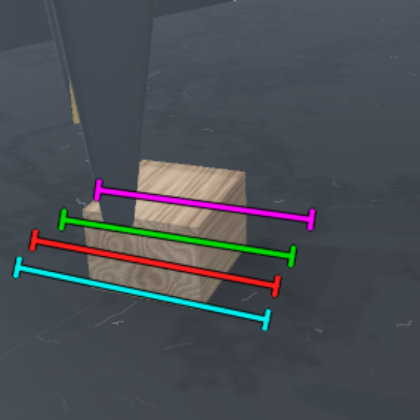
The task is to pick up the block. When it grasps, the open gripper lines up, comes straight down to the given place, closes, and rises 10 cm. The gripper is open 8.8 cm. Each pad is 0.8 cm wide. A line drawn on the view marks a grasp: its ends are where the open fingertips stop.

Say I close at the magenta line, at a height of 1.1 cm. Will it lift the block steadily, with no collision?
No.
